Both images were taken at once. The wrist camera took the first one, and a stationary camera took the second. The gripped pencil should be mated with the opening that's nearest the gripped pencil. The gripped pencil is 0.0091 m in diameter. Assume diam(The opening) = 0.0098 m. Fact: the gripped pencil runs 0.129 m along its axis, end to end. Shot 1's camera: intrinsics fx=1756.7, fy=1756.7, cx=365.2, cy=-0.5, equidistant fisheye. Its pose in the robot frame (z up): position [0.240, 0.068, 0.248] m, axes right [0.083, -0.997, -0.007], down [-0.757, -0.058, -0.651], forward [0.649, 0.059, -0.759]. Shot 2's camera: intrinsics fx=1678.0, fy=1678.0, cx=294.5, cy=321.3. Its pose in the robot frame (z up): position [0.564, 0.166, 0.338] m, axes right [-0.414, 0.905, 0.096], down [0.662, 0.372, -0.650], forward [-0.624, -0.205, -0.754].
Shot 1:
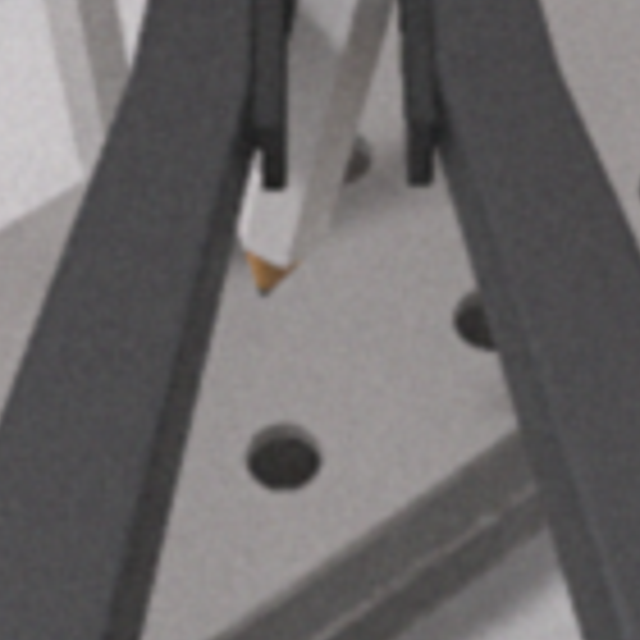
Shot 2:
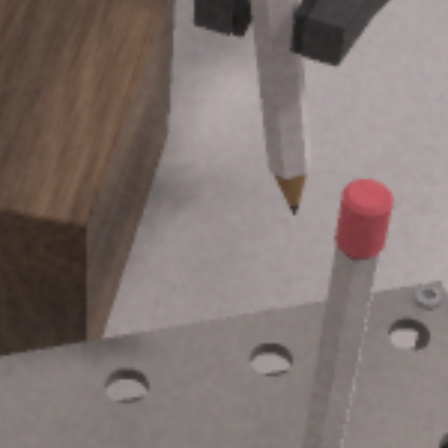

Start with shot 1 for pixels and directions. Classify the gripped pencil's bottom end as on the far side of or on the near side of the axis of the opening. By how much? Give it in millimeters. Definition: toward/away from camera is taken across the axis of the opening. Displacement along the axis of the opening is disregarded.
near side, 2.7 mm
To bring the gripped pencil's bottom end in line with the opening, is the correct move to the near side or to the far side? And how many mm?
far side, 2.7 mm
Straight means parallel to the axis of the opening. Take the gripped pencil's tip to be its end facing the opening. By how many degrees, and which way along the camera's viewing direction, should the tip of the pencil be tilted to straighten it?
2° toward the camera
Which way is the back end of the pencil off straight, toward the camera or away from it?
Toward the camera, by 2°.
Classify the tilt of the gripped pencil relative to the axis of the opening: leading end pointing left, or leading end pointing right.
left
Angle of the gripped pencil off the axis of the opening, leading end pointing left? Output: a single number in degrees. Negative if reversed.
10
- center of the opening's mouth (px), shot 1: [283, 457]
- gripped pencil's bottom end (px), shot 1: [263, 294]
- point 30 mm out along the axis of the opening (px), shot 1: [271, 341]
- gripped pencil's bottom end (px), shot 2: [294, 213]
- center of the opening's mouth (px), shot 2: [271, 359]
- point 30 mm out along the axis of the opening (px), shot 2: [283, 269]
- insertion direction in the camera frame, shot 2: [-0.10, 0.65, 0.75]
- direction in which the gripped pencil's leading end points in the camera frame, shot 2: [0.07, 0.70, 0.71]
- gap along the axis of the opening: 44.6 mm
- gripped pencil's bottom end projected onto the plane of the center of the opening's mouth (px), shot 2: [275, 351]
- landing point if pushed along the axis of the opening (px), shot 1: [283, 476]
